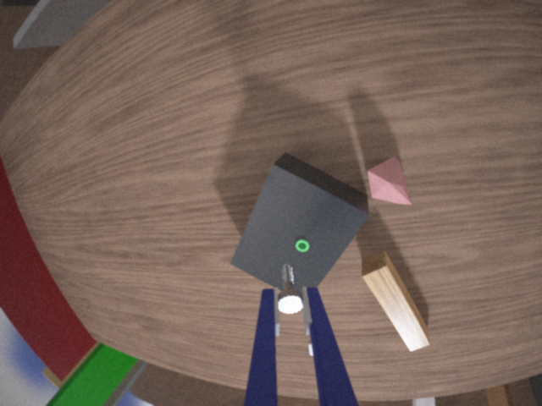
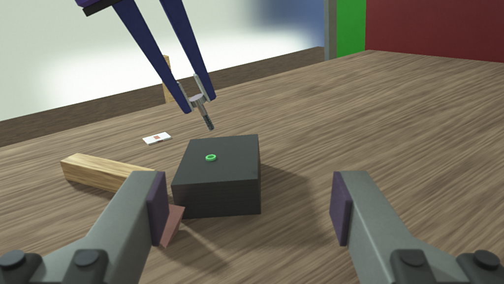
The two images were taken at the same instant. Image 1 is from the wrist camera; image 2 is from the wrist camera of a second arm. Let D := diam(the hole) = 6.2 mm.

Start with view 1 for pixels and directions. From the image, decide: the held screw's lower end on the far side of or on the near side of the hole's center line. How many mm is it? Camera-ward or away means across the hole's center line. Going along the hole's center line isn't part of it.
far side, 2.1 mm
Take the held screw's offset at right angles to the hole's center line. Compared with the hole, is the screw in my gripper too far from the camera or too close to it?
It's too far from the camera.
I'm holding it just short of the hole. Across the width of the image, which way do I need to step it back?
To the right.
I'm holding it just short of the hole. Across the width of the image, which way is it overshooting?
To the left.
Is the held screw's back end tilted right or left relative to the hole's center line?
right
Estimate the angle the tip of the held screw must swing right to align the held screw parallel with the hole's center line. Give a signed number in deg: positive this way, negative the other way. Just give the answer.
17
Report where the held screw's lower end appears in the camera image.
x=286, y=267
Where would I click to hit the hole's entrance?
x=302, y=246
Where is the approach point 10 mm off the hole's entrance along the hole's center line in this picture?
x=299, y=254
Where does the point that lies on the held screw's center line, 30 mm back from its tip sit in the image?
x=290, y=301
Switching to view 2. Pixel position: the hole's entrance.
x=210, y=156
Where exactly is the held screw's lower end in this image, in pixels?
x=212, y=129
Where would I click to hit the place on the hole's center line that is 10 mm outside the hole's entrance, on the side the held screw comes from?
x=209, y=146
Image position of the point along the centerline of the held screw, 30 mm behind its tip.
x=197, y=100
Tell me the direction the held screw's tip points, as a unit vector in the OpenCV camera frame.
[0.38, 0.81, 0.45]
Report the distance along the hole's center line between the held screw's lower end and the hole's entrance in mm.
25.6 mm
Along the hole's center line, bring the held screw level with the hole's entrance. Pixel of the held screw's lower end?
x=215, y=155
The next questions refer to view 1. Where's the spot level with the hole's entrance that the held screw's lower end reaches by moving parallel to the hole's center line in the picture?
x=295, y=246
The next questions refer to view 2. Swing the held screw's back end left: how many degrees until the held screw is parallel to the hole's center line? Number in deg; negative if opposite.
-17
